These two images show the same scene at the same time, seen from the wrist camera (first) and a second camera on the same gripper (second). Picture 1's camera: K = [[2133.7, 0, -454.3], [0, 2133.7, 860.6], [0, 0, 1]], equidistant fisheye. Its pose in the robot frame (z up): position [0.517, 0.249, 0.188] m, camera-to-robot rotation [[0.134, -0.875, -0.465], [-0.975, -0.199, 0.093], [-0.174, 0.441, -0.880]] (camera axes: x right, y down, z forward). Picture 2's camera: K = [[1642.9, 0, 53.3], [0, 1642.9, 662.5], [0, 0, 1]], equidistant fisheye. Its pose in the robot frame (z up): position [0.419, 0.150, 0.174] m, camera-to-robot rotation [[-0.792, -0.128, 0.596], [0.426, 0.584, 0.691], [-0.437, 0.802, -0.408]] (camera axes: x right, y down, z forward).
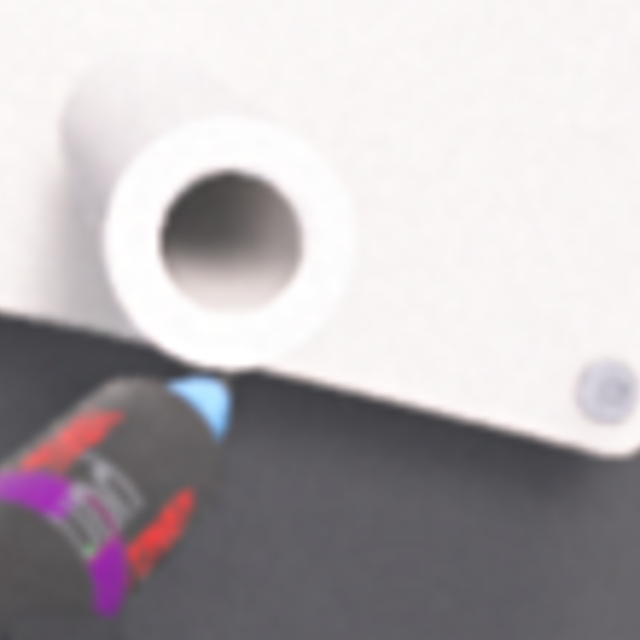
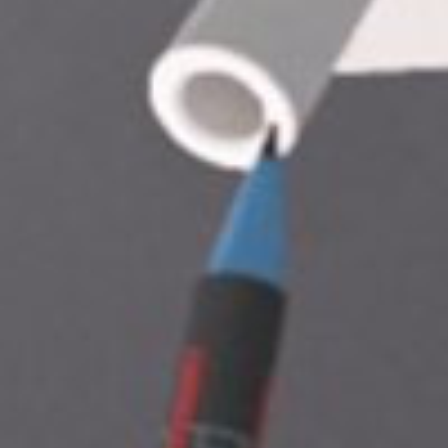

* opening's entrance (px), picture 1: [233, 246]
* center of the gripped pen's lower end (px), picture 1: [223, 385]
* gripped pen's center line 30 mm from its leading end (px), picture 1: [70, 529]
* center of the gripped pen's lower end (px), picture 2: [275, 122]
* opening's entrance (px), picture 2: [221, 110]
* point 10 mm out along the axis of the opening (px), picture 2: [178, 178]
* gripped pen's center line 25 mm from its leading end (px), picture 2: [225, 373]
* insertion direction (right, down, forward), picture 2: [0.44, -0.80, 0.41]
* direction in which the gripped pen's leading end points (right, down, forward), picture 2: [0.21, -0.96, 0.19]
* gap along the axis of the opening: 3 mm
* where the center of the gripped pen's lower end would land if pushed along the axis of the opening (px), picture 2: [288, 100]
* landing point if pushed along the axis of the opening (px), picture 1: [216, 372]

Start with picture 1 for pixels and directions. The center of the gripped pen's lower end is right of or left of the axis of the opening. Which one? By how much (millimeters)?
0 mm

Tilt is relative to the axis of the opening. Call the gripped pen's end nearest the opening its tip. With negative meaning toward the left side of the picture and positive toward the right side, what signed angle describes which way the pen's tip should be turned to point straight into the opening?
-20°

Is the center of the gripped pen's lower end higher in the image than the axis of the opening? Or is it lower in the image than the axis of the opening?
lower

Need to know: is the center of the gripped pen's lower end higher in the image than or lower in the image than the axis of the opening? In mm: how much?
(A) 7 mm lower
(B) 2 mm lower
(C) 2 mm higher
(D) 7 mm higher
A
